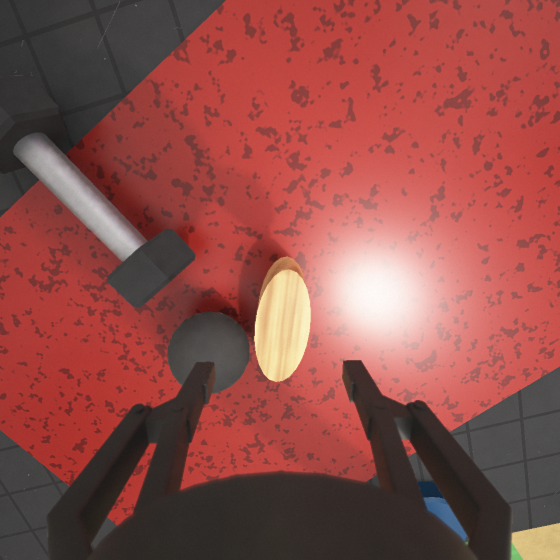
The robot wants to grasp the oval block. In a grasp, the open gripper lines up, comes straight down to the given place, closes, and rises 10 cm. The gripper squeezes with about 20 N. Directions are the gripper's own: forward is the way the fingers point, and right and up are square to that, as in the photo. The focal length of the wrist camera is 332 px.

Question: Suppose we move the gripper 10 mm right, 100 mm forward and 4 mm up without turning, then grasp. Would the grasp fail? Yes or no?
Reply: No
